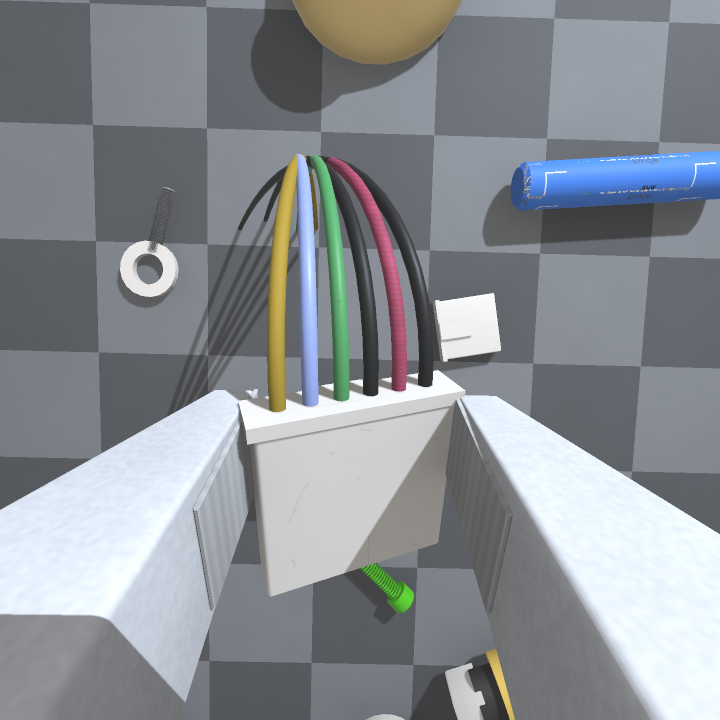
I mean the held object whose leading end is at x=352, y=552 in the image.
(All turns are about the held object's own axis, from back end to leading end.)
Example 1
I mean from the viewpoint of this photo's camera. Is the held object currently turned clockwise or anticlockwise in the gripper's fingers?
Anticlockwise

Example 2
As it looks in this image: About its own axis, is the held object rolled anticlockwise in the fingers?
Yes

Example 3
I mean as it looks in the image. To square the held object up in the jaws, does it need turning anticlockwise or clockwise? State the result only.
Clockwise
